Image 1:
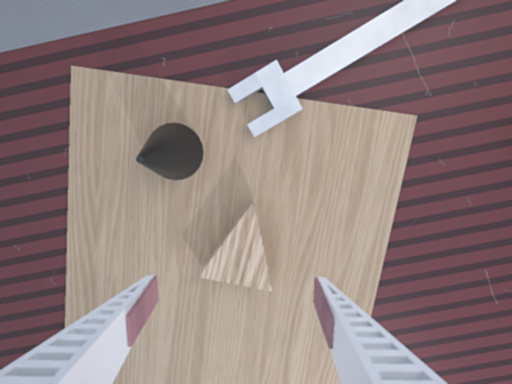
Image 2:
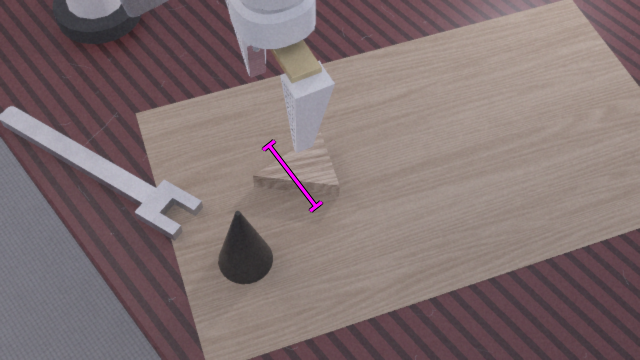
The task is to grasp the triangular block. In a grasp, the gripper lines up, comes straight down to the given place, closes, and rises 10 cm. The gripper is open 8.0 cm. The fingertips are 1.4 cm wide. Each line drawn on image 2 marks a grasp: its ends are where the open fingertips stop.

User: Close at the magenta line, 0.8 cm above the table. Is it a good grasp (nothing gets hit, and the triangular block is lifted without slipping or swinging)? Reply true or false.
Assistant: true
